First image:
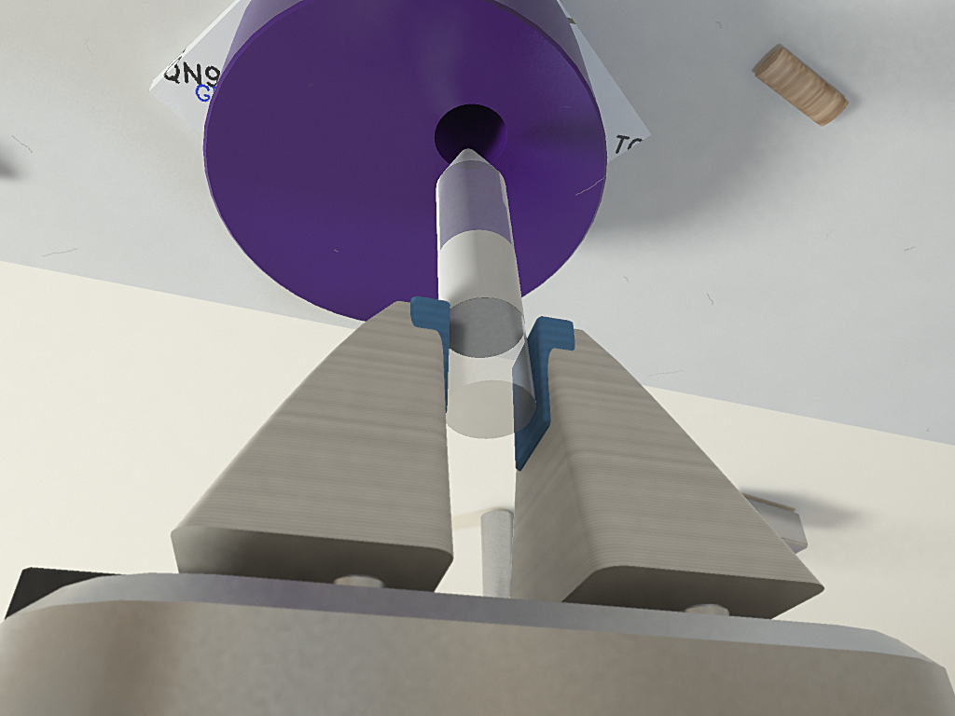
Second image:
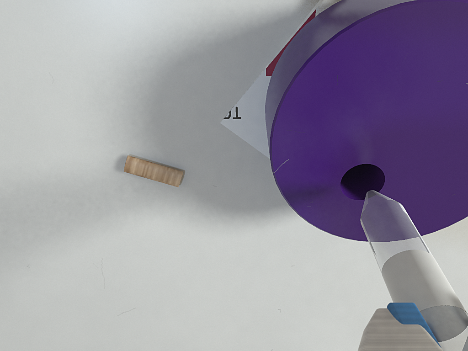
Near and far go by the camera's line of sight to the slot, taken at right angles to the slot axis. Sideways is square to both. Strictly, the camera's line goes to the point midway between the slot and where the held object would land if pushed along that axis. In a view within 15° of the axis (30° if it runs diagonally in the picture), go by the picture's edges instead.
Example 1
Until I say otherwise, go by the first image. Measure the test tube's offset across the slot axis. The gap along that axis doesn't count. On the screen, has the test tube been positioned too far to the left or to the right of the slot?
It has been positioned too far to the left.
